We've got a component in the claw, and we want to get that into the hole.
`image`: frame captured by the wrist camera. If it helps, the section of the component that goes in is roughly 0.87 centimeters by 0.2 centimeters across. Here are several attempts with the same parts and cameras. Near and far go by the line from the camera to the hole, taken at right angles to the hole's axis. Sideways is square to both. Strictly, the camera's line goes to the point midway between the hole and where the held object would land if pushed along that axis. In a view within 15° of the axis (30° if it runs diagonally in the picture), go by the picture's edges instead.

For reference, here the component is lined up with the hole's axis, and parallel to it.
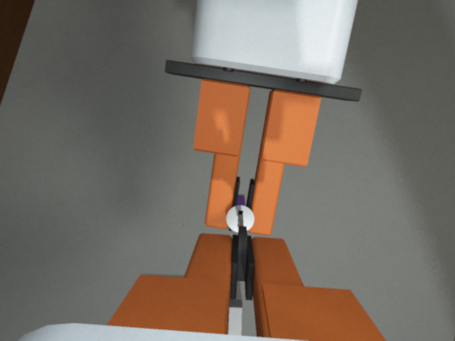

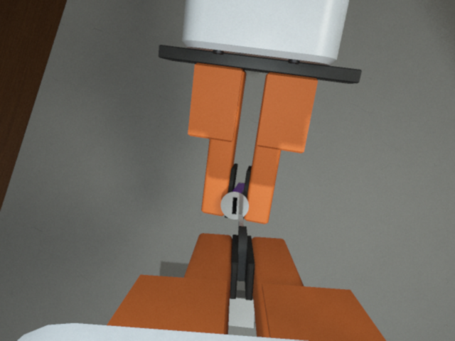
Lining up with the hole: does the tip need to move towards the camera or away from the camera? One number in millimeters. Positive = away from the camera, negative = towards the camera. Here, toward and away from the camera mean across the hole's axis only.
-5.5
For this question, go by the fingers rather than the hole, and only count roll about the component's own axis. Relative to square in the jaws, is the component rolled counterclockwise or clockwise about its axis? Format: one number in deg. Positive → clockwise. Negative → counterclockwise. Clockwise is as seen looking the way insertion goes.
0
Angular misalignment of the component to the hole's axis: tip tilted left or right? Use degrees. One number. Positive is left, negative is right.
6
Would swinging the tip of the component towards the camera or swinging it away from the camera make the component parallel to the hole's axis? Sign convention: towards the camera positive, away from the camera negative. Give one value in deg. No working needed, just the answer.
4
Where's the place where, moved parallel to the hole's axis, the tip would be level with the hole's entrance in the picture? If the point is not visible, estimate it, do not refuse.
(240, 219)

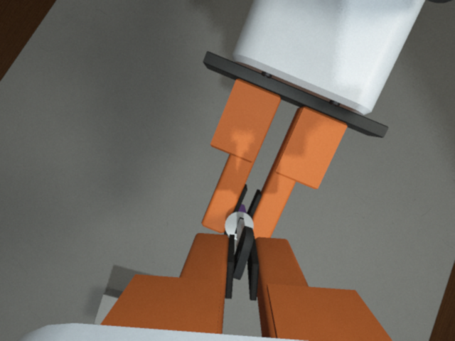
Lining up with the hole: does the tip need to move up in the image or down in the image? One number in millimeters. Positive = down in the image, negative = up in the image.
0.0
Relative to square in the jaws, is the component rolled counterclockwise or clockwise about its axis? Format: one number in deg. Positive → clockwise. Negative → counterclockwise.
14
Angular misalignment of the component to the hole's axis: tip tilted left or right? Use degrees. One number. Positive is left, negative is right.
0
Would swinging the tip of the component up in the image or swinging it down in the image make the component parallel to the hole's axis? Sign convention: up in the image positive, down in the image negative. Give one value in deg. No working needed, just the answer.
0
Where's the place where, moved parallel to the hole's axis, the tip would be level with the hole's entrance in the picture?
(239, 225)

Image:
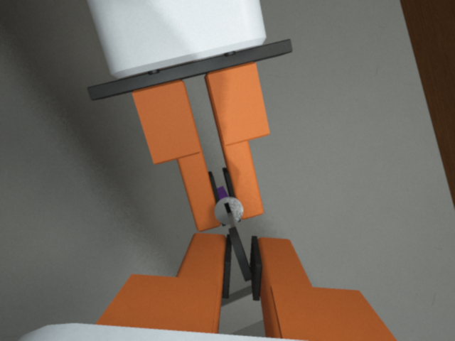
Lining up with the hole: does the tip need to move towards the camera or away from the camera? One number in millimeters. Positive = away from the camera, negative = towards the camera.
-4.5
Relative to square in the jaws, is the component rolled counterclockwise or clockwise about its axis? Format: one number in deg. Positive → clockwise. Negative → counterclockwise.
-22
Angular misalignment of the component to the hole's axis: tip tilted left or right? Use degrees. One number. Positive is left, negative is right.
-3
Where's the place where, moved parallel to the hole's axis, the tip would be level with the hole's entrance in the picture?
(231, 218)

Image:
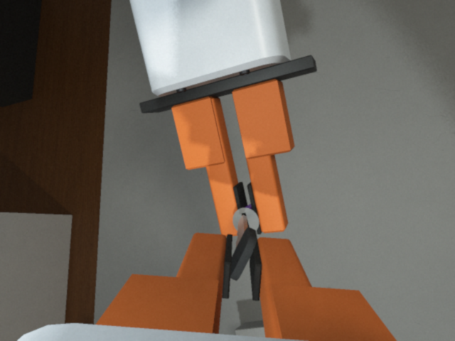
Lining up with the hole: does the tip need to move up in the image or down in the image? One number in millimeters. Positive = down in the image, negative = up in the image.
1.4
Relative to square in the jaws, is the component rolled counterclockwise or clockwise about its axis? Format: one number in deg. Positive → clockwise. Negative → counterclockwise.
22
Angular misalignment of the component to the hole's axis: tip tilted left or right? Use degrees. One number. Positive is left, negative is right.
19
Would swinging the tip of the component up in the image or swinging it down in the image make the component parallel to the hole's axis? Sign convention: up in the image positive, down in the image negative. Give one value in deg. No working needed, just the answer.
-1
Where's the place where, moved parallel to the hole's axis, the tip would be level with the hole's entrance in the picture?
(244, 218)

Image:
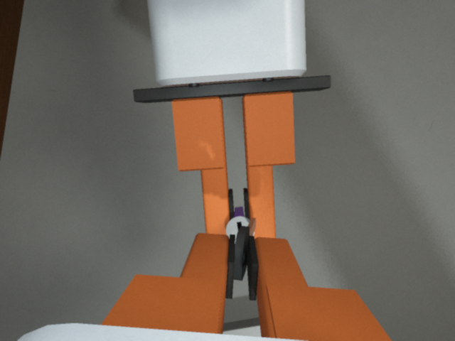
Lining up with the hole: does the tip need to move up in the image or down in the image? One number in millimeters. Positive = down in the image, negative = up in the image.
3.2
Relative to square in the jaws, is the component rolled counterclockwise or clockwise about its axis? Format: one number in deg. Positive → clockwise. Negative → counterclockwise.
0
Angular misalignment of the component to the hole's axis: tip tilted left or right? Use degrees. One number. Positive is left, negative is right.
-9
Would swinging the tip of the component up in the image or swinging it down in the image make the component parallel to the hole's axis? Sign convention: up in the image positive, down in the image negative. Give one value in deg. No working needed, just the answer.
-1
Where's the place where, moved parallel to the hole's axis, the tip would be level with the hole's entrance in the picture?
(253, 224)

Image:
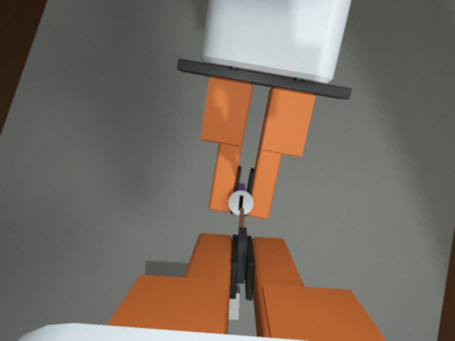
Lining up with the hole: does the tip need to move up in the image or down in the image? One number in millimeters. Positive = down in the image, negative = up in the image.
0.0
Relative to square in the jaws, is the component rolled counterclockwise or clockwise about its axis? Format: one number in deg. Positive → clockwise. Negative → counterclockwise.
0
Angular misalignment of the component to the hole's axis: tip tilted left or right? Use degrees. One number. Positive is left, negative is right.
-1
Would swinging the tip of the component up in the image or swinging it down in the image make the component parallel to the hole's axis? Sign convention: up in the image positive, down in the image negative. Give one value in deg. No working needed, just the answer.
-6
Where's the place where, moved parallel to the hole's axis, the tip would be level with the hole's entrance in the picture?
(240, 202)

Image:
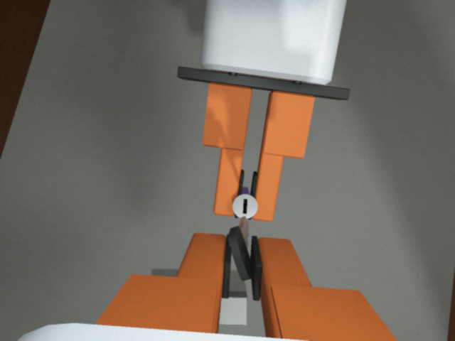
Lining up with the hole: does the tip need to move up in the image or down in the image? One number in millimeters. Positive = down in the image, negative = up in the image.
-2.8
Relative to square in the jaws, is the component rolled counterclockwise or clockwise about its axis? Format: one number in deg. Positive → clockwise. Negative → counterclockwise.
-22
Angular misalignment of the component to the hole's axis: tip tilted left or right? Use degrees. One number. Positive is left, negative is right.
-5
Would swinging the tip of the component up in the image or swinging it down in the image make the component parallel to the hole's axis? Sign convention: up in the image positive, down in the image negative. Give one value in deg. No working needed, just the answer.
0
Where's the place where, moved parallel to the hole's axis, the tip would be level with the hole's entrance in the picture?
(244, 211)
